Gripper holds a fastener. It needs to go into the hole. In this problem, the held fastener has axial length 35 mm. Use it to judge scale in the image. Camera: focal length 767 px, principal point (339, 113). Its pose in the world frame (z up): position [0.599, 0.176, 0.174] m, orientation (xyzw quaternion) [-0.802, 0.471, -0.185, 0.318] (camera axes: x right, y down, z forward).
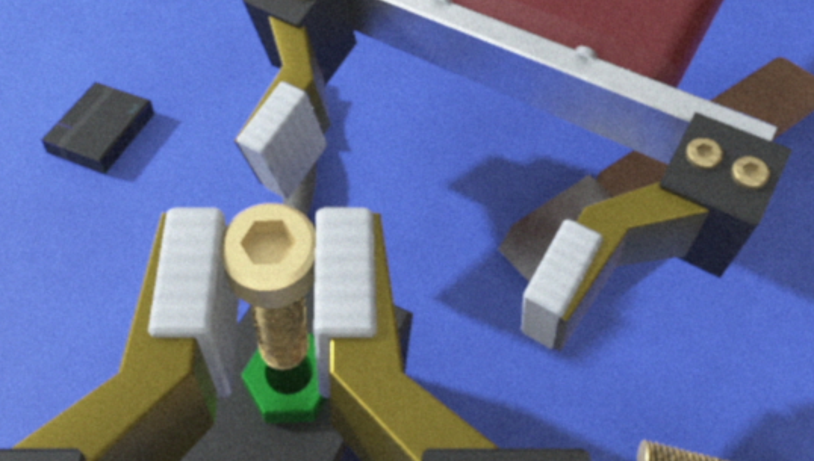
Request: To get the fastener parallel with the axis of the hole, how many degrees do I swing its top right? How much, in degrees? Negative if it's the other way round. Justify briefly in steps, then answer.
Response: Lower end at (283, 346)
30 mm back along its center line: (270, 260)
If it were straight, that would be at (271, 242)
The difference has a component of 2.5 px left
At about 7.61 px/mm, that's 2.5 / 7.61 = 0.3 mm
Its top leans asin(0.3 / 30) = 1° that way, so its lower end points right
Answer: 1
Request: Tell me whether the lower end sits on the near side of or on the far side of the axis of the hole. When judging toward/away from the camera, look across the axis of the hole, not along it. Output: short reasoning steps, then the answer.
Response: Lower end at (283, 346), hole at (288, 371)
Gap along the axis ≈ 13.6 mm
Pushed straight in, it lands at (288, 382)
Its miss has a component of 10.8 px to the near side
Scale that way ≈ 5.45 px/mm
Offset = 10.8 / 5.45 = 2.0 mm
Answer: Near side
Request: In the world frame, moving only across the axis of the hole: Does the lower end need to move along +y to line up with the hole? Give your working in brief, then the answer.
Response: Move right ≈ 0.3 mm, along [0.62, -0.79, 0.00]
Move to the far side ≈ 2.0 mm, along [0.79, 0.62, 0.00]
y: 0.3 × -0.79 + 2.0 × 0.62 = 1.0 mm
Answer: Yes
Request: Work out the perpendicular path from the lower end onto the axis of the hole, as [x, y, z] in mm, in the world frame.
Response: [1.8, 0.9, 0.0]
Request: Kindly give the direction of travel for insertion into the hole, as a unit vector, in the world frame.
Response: [0.00, 0.00, -1.00]
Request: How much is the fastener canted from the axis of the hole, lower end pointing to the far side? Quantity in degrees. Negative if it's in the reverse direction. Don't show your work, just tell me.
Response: 5
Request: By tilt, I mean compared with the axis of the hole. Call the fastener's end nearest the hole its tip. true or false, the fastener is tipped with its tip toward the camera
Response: false
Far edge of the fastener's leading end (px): (281, 323)
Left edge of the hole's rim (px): (264, 374)
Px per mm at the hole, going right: 5.7
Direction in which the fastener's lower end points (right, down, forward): [0.00, 0.62, 0.79]
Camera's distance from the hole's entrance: 14.3 cm
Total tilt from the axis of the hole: 5°
